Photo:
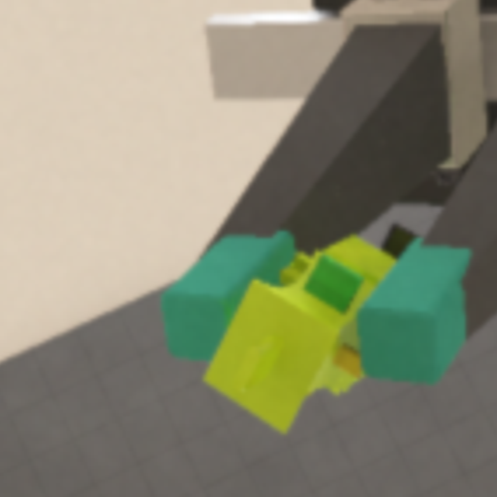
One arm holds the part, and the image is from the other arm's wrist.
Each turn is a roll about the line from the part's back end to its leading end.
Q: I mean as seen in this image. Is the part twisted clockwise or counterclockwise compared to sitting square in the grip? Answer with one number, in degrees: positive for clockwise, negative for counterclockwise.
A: 28.1

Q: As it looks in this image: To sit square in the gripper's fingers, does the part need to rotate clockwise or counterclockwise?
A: counterclockwise

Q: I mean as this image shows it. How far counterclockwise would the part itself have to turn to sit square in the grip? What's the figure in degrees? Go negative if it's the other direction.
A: 28.1

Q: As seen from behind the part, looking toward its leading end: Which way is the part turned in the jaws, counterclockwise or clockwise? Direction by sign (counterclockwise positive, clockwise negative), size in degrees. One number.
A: 28.1
